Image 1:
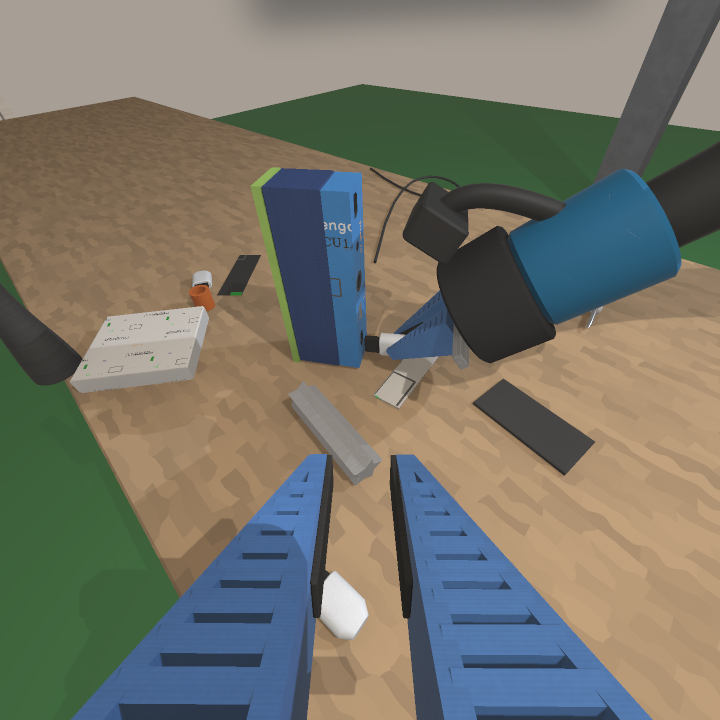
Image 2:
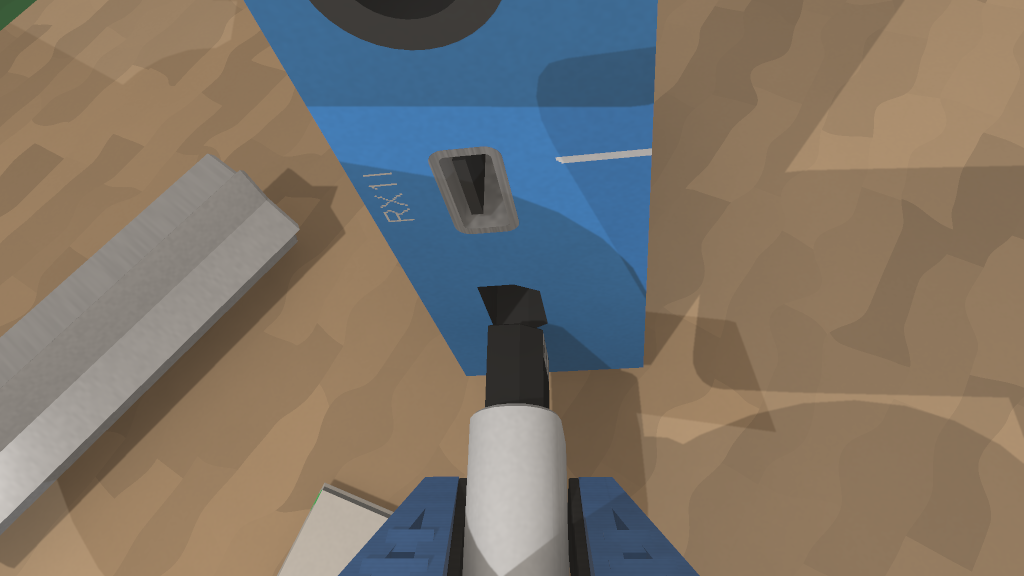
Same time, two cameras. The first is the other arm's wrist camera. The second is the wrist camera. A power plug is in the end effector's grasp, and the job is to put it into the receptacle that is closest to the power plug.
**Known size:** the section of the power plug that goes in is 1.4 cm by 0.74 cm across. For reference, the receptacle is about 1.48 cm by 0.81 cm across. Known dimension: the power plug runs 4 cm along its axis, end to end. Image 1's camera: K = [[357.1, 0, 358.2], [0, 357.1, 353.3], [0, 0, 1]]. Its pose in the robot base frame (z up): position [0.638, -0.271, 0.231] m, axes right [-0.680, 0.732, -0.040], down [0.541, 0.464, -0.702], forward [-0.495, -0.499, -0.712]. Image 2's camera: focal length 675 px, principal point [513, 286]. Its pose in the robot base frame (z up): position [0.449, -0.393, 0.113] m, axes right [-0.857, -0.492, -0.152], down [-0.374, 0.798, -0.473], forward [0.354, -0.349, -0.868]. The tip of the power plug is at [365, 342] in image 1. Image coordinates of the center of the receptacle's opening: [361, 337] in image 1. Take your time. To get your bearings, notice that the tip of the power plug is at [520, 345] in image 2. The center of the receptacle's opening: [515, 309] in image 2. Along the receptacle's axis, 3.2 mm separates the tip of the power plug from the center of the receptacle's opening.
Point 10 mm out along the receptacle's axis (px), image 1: [373, 338]
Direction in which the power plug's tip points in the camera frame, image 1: [-0.97, -0.10, 0.22]
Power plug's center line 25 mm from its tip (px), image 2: [519, 522]
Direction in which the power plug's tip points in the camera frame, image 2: [0.01, -0.85, 0.52]
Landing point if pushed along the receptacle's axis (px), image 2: [520, 325]
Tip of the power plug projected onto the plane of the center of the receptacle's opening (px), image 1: [361, 342]
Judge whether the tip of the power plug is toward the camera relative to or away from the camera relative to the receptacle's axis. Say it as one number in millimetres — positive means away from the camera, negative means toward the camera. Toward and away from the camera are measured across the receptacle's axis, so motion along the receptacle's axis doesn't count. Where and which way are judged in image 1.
+3.7
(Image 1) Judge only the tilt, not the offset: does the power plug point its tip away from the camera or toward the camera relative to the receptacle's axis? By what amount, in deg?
Away, 1.9°
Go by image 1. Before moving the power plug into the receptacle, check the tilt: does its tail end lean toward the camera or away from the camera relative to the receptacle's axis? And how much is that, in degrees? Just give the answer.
Toward, 1.9°
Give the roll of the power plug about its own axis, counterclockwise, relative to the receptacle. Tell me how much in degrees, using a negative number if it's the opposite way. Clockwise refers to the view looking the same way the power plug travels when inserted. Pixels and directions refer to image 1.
-1.3
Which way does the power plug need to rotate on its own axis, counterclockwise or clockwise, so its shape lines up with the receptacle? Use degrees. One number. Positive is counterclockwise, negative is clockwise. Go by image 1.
+1.3
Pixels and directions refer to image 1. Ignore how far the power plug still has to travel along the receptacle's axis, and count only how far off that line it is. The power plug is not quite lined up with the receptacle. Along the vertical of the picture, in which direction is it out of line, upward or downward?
Downward
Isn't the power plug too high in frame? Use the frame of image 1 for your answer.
No
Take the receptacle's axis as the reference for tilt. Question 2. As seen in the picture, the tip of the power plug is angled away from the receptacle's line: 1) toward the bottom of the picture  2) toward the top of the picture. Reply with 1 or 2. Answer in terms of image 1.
1
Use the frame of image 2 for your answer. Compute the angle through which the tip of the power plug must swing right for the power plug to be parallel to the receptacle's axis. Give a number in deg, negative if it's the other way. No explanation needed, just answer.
-0.3
